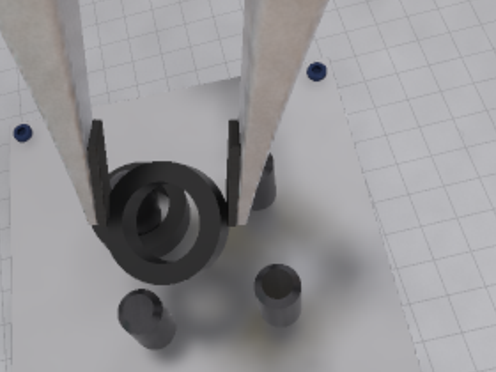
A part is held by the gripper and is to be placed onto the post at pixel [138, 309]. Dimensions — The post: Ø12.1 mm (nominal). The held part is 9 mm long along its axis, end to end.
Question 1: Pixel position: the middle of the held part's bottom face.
[172, 222]
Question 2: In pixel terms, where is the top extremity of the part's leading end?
[165, 164]
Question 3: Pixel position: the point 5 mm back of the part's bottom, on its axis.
[165, 222]
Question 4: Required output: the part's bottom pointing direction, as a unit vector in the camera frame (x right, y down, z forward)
[0.28, 0.03, 0.96]
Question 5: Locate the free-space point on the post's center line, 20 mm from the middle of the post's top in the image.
[117, 286]
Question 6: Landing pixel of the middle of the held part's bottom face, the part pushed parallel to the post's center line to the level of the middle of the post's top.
[179, 236]
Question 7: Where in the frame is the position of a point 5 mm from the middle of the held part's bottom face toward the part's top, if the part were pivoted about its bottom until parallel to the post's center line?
[168, 214]
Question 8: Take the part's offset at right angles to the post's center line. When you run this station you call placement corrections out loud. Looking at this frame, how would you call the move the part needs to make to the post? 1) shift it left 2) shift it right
1
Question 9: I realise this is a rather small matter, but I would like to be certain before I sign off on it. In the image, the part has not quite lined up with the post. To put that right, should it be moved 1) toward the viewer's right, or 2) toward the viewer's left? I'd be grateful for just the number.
2
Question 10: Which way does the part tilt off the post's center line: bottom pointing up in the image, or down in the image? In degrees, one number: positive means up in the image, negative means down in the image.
22.5
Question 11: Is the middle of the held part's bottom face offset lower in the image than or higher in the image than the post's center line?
higher
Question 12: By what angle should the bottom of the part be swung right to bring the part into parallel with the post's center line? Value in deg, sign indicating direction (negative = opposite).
-8.4
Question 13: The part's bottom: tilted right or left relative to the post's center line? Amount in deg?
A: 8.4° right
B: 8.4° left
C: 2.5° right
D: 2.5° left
A
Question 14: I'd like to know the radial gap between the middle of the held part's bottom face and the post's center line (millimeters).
22.1
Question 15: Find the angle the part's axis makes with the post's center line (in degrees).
24.2
